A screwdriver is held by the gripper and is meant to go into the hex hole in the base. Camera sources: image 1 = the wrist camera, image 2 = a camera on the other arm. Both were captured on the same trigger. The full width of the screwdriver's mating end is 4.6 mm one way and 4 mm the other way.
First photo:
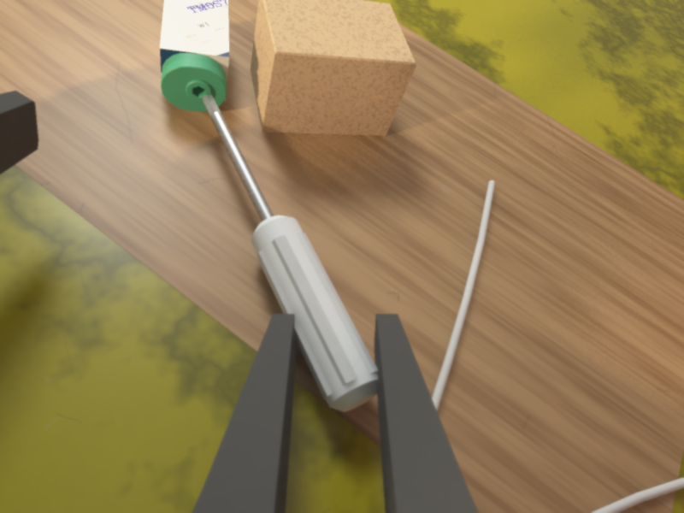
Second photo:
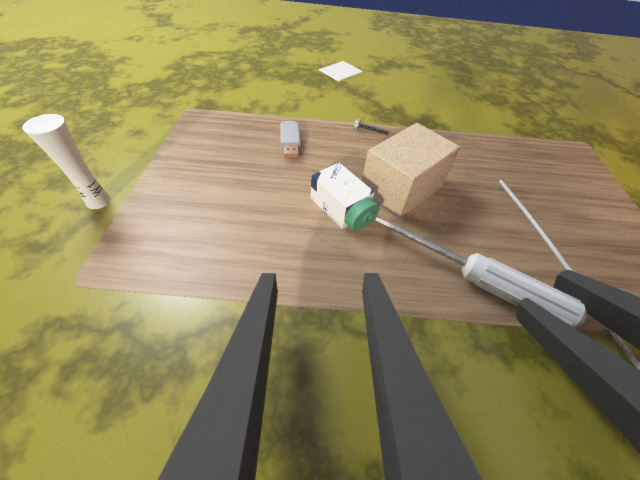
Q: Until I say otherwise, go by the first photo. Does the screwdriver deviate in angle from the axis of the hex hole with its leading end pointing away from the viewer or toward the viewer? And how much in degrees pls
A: 1 deg toward
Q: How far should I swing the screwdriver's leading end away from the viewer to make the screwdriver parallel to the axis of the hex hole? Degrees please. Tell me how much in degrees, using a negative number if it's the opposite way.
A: +1
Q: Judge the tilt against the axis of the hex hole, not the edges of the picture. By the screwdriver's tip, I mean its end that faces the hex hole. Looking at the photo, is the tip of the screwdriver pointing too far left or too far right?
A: It's pointing too far left.
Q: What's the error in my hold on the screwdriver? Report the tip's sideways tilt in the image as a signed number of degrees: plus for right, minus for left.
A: -20°
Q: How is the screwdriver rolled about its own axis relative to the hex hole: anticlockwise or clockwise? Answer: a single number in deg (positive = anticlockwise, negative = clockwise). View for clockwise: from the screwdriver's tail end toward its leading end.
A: +14
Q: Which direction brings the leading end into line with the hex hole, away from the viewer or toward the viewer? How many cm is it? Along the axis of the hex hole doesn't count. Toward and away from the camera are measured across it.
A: 0.0 cm
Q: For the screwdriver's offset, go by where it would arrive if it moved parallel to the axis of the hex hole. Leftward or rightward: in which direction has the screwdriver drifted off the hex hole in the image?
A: Rightward
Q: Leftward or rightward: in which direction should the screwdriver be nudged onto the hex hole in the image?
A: Leftward
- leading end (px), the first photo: x=207, y=98
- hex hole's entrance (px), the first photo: x=198, y=91
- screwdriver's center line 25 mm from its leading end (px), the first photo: x=230, y=144
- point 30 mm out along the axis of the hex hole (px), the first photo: x=197, y=148
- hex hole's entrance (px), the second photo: x=369, y=217
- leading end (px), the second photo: x=375, y=218
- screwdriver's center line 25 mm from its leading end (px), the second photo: x=409, y=235
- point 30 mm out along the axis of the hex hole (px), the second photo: x=401, y=246
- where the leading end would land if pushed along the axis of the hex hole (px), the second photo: x=372, y=215
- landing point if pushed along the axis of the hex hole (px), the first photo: x=207, y=93
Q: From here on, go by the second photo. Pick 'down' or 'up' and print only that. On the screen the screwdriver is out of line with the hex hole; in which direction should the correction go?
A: down
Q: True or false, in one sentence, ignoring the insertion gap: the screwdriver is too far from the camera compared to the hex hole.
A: True, it is too far from the camera.
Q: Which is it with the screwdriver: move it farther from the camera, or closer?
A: Move it closer to the camera, 2 mm.
